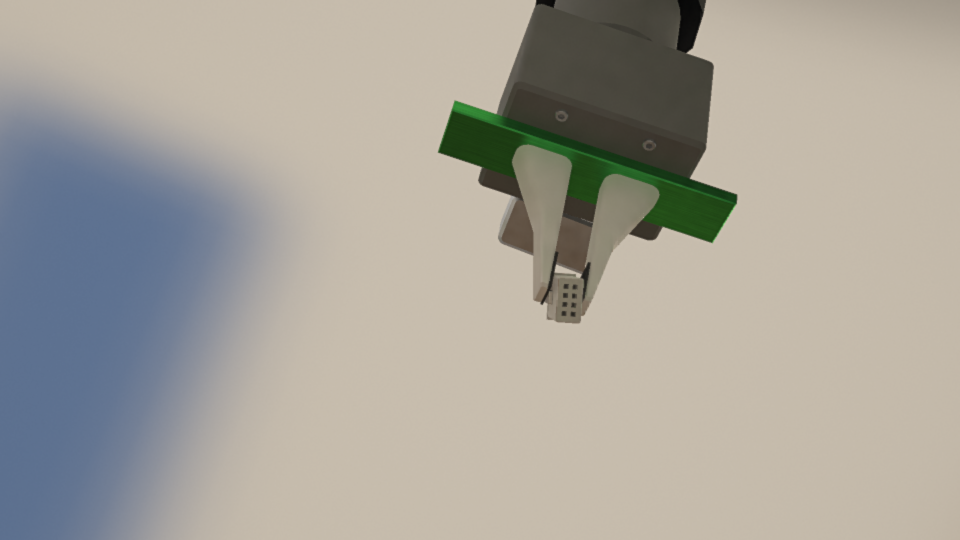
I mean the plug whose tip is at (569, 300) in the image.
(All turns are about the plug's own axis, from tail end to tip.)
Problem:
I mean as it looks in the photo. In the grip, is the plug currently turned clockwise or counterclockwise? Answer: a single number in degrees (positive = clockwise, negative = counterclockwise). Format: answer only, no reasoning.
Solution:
-14

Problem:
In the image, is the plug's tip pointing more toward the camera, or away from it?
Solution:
Toward

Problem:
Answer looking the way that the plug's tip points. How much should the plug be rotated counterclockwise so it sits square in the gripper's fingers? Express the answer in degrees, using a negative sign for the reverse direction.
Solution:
14
